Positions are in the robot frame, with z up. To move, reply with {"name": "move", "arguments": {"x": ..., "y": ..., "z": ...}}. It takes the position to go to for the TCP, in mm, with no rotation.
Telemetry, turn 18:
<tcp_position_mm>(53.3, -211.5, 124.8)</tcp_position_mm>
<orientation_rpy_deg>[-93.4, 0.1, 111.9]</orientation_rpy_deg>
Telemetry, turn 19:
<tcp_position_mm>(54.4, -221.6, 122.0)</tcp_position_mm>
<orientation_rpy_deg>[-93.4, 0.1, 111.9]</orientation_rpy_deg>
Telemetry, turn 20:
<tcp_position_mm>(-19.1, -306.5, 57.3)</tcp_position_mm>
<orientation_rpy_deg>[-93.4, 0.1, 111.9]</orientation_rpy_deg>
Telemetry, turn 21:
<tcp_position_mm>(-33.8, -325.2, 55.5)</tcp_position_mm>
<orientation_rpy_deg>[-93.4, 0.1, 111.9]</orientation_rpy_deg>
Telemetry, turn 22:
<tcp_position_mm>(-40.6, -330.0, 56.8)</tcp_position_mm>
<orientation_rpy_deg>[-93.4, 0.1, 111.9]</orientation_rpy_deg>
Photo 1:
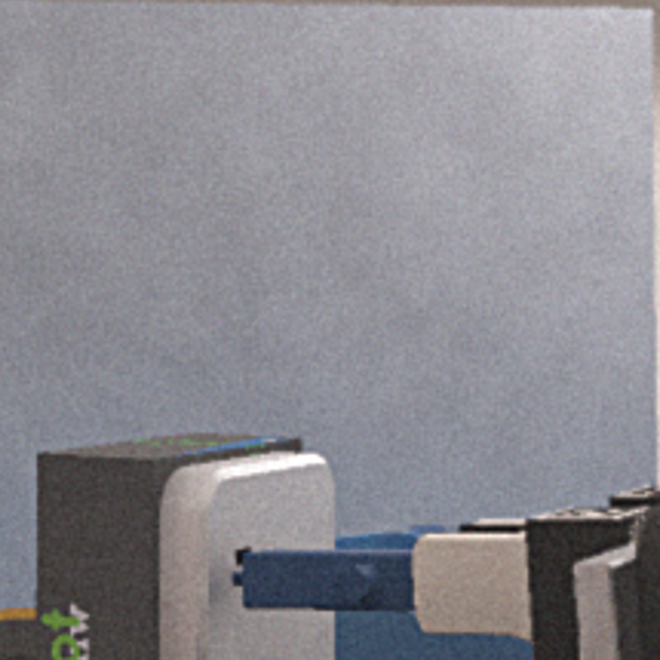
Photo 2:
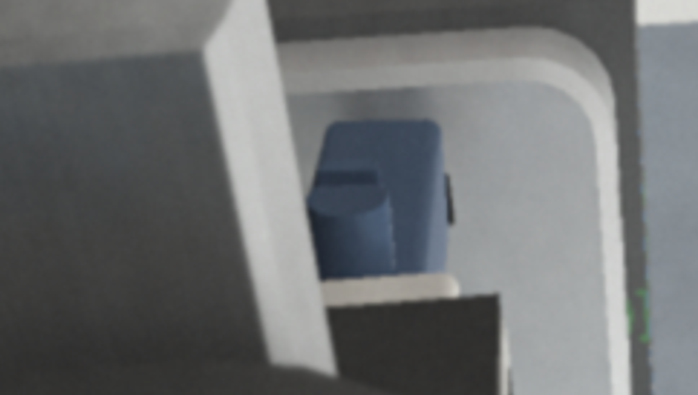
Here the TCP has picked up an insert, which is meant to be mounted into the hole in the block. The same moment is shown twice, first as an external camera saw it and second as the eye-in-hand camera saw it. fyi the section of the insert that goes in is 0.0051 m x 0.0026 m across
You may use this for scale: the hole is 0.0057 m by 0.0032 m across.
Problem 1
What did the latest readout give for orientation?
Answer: [-93.4, 0.1, 111.9]
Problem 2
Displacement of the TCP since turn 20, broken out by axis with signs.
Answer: (-21.5, -23.5, -0.5)
